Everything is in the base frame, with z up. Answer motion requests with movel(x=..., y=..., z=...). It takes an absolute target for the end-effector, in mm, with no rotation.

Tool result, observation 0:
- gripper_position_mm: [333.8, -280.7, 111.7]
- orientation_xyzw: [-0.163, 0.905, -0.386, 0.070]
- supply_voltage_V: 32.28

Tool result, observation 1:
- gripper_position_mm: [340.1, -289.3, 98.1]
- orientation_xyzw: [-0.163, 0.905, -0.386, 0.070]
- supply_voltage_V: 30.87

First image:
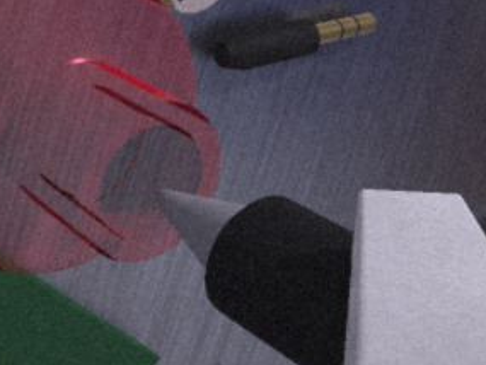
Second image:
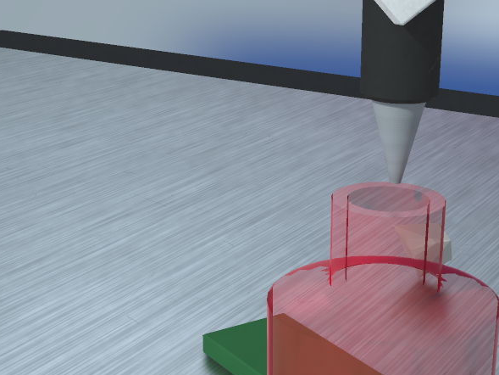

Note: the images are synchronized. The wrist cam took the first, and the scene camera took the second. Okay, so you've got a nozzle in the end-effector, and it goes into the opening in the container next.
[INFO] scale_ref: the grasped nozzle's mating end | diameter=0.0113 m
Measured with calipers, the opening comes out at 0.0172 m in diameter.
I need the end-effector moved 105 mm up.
movel(x=340.1, y=-289.3, z=203.1)
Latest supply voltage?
30.87 V
